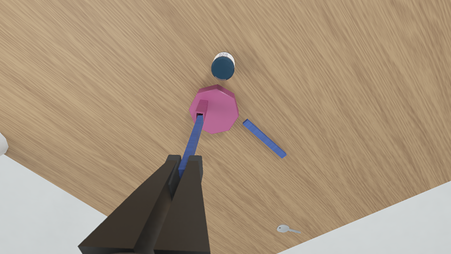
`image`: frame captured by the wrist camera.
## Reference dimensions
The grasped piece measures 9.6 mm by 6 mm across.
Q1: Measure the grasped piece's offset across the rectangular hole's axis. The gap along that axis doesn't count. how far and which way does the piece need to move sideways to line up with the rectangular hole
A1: 2.0 mm left
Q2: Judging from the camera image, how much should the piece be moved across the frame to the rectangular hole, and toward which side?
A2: 2.0 mm toward the left
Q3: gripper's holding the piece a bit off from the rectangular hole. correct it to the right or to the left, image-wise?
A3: to the left
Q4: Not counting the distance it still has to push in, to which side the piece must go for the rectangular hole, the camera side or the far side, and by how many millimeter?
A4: To the far side, 3.2 mm.
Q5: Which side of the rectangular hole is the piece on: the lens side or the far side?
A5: the lens side
